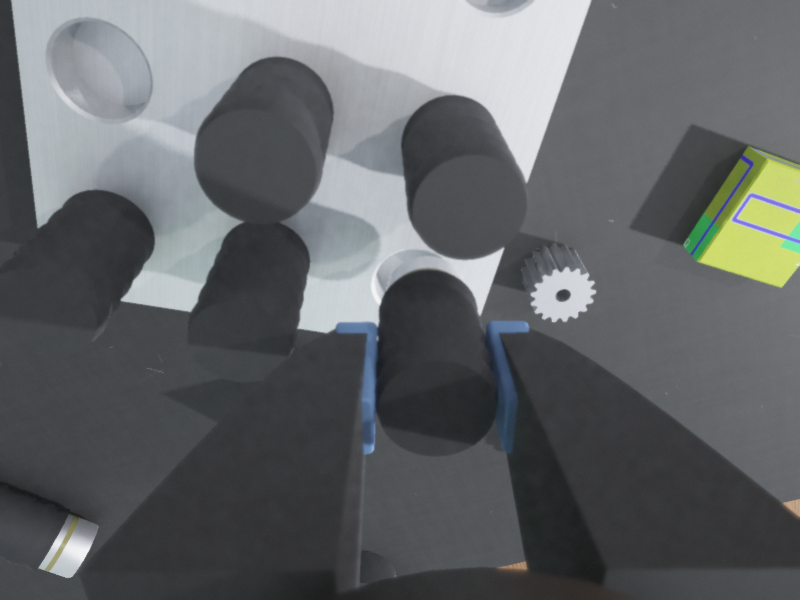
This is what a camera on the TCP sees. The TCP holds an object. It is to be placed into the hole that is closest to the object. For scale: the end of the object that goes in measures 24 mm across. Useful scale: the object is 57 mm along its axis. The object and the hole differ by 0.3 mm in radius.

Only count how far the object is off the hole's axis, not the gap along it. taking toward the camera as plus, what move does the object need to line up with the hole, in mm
-5 mm

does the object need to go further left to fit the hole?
yes

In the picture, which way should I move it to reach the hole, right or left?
left

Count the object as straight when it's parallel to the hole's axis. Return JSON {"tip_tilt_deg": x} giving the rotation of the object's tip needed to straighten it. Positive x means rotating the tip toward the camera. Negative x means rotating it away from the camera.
{"tip_tilt_deg": 6}

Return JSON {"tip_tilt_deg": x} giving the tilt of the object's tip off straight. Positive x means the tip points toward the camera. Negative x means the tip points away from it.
{"tip_tilt_deg": -6}
